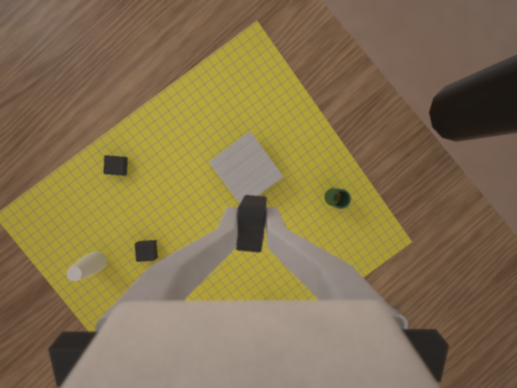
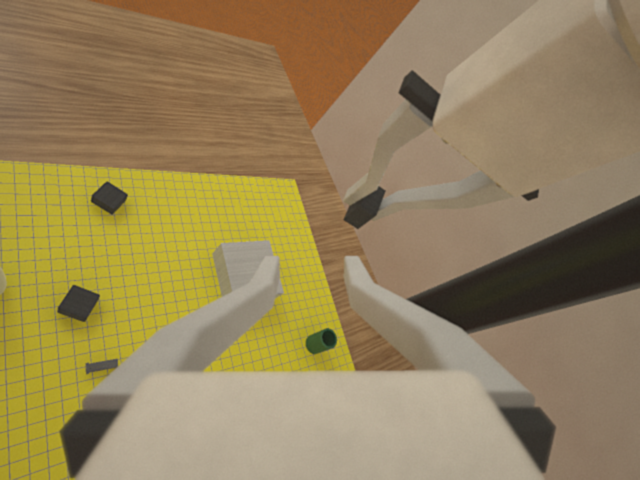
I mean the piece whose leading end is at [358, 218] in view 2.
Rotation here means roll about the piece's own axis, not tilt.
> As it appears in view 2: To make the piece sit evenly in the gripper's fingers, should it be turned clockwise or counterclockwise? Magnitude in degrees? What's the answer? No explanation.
clockwise, 5.7°
